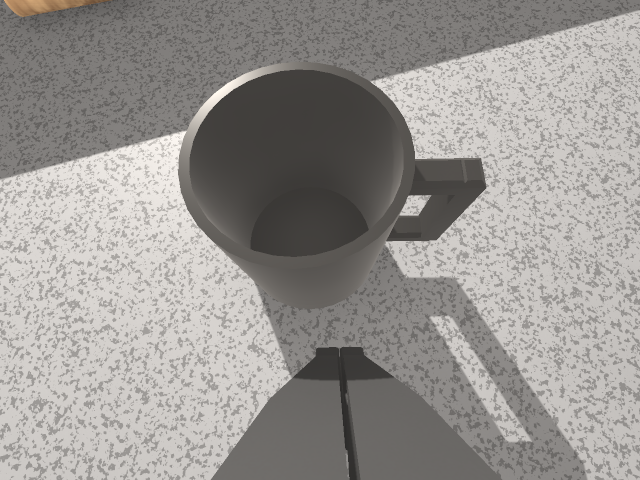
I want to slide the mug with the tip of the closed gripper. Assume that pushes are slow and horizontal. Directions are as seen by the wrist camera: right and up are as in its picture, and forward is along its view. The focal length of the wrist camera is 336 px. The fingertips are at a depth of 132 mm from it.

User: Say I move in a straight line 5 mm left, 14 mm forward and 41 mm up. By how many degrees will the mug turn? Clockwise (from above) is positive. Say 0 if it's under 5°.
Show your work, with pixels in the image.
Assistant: The push goes from (339, 366) to (327, 261).
In the image, it goes mostly up.
The center of mass is at (319, 216).
The push's line passes through the center of mass.
Pushing up, through the center of mass, slides it with almost no turn.
Answer: 0
